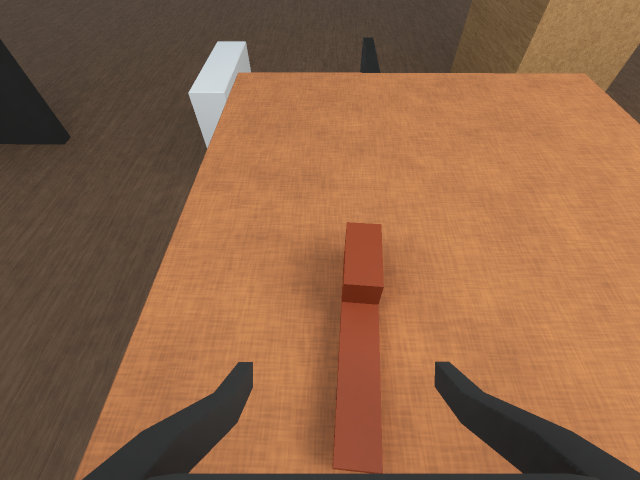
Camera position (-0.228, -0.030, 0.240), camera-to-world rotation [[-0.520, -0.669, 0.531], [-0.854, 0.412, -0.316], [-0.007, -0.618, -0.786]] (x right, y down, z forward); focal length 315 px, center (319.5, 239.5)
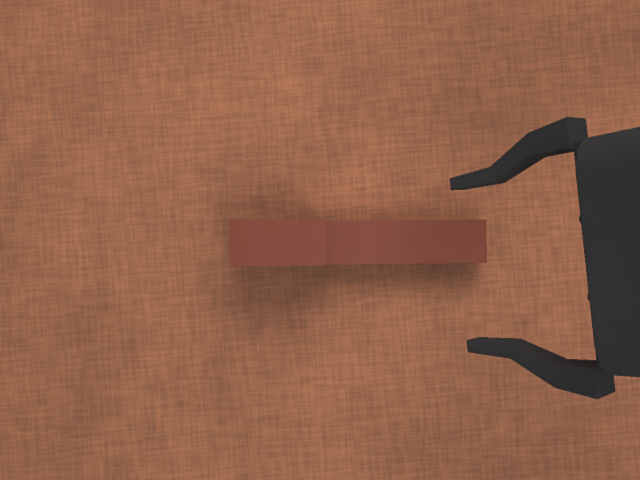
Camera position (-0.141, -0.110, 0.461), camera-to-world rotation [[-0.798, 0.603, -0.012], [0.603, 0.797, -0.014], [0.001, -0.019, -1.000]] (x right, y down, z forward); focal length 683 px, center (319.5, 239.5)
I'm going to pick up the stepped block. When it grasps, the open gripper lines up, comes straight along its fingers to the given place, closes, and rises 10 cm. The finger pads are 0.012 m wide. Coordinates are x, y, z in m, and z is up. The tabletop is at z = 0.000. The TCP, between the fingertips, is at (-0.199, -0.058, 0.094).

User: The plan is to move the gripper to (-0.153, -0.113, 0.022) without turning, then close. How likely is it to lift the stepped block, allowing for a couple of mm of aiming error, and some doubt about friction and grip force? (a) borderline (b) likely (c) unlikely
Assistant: a

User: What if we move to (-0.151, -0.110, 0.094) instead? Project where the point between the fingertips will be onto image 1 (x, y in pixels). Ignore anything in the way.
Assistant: (371, 249)

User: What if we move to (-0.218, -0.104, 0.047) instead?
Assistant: (423, 382)

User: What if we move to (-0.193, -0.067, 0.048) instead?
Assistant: (346, 378)
